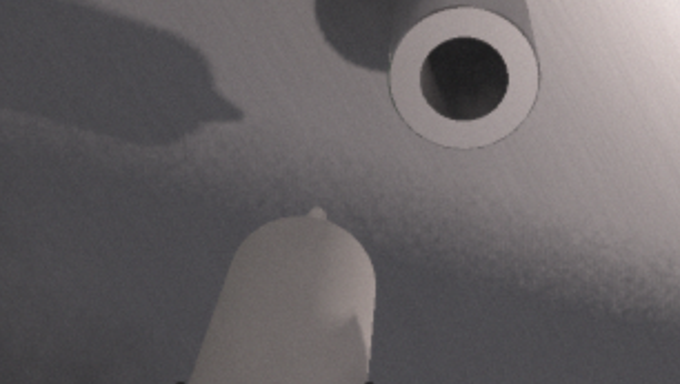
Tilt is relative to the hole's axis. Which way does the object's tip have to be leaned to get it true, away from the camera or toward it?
Toward
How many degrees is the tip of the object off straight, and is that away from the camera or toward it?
4°, away from the camera
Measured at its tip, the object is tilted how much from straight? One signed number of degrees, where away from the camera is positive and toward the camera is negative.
+4°
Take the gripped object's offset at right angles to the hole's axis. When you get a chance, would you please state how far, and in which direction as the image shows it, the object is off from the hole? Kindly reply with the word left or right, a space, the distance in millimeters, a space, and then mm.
left 19.9 mm
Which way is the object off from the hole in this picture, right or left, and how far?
Left, 19.9 mm
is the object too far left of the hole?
yes
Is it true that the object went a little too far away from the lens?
Yes
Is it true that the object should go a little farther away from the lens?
No
